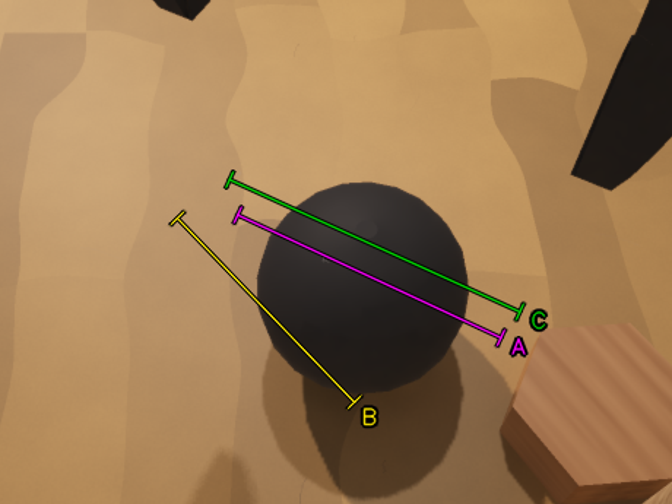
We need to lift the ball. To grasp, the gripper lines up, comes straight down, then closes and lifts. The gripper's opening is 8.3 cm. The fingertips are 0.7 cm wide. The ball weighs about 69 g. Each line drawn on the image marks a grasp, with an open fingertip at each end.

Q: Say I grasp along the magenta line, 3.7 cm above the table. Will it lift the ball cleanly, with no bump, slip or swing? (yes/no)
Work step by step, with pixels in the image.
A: Open fingertips: (237, 215) and (500, 337)
Way in: clear.
The fingers overlap it by 2.3 cm from their tips.
Width at the pads: 5.7 cm
Once gripped, the pads press on it about 10° from head-on.
Weight: about 69 g
Center of mass: (362, 287), 0.1 cm horizontally from the middle of where it's gripped
The pads can hold that.
Answer: yes
